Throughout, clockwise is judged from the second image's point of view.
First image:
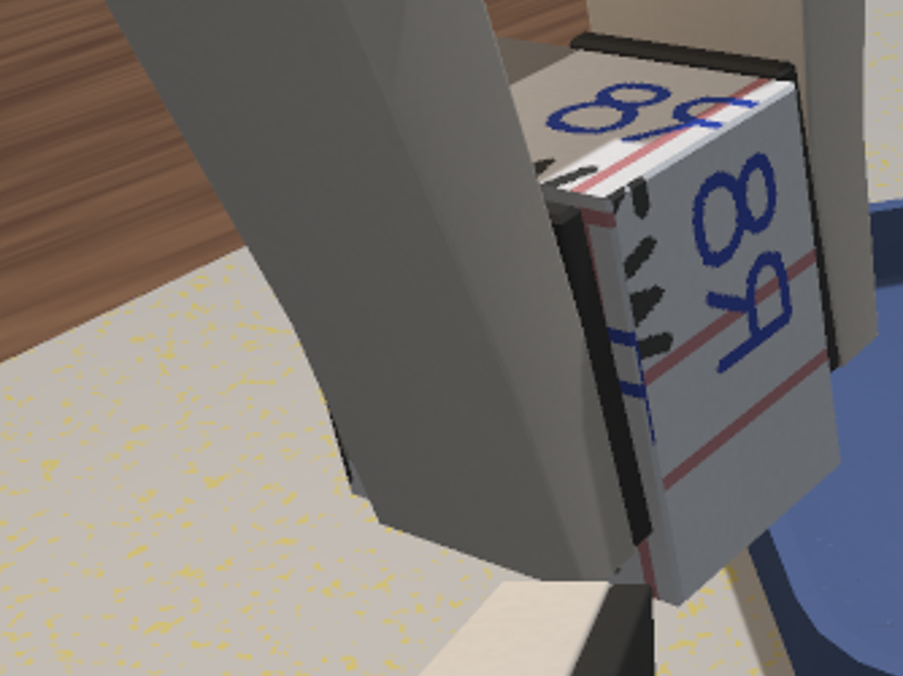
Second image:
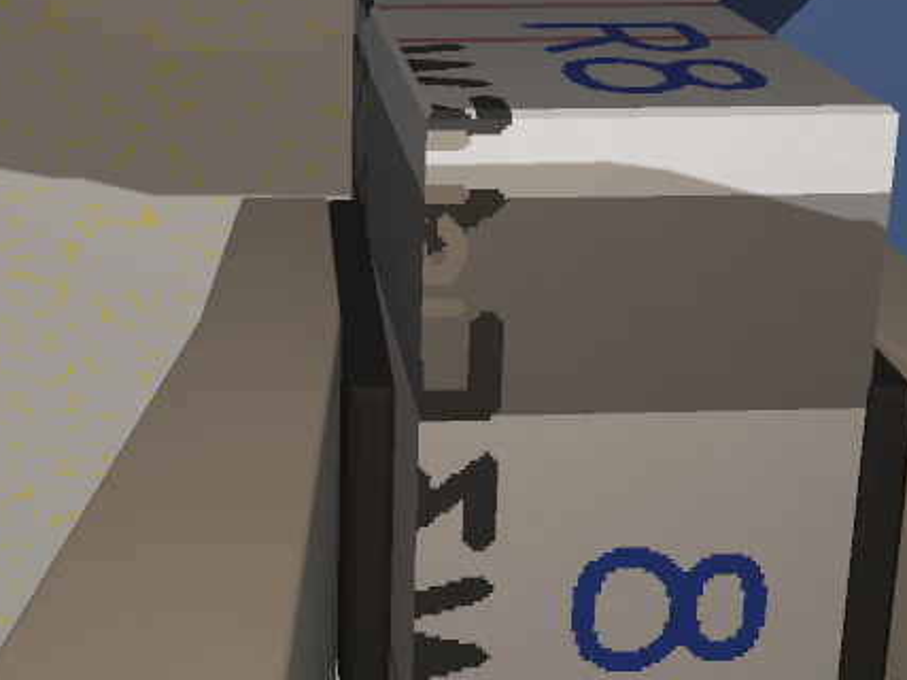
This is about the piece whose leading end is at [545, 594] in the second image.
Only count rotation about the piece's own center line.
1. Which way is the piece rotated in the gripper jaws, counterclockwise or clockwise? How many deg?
2° counterclockwise
